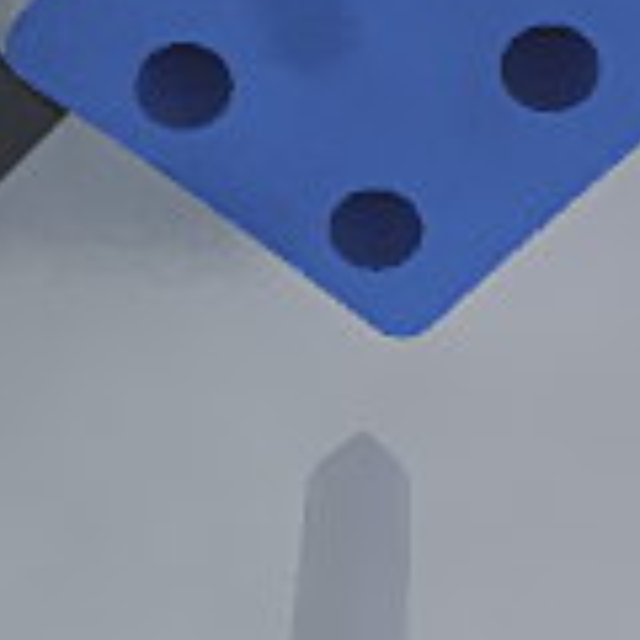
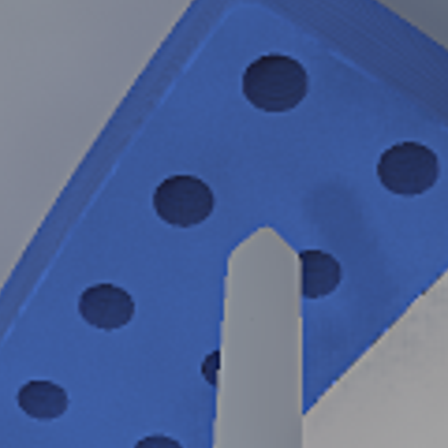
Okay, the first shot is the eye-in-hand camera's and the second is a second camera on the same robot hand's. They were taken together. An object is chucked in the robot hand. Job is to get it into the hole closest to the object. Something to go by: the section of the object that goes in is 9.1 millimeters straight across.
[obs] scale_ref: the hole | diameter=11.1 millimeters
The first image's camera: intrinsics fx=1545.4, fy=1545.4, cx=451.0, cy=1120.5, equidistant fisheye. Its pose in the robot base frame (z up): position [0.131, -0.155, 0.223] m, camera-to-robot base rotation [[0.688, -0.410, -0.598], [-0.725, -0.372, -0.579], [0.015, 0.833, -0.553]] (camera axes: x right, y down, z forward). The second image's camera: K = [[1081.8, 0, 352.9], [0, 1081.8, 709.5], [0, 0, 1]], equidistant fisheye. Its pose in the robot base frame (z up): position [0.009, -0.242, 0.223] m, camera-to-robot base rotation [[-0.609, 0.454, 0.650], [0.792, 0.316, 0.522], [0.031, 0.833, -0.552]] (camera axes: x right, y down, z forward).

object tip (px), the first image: (362, 442)
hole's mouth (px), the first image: (375, 230)
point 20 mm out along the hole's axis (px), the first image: (371, 301)
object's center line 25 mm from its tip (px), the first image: (351, 604)
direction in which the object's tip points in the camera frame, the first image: [-0.01, -0.83, 0.55]
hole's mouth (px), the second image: (275, 83)
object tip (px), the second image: (265, 233)
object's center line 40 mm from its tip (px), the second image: (258, 434)
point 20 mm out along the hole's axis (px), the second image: (271, 133)
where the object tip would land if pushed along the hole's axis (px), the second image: (275, 84)
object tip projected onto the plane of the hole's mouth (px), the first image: (375, 229)
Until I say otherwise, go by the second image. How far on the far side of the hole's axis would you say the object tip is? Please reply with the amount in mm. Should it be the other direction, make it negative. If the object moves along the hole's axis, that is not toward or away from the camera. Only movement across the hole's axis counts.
0.1
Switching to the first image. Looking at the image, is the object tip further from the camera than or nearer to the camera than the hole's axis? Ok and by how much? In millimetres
nearer, 0.1 mm
